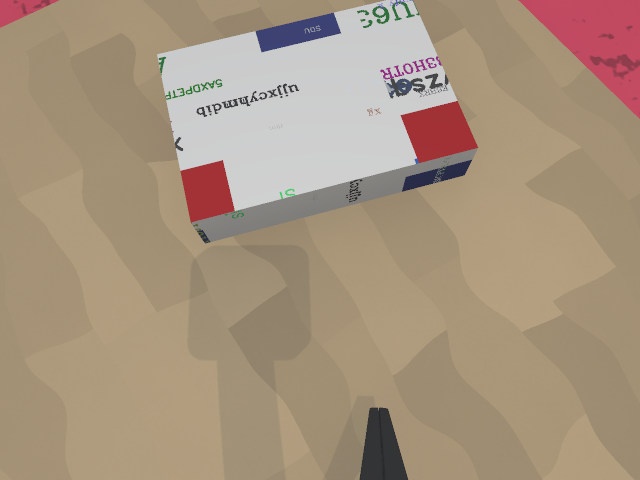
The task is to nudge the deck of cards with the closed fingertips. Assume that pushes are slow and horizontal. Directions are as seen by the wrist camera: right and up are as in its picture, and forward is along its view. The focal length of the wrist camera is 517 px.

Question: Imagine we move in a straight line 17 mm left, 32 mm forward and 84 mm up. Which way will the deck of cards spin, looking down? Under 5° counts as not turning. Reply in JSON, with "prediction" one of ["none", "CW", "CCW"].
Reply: {"prediction": "none"}
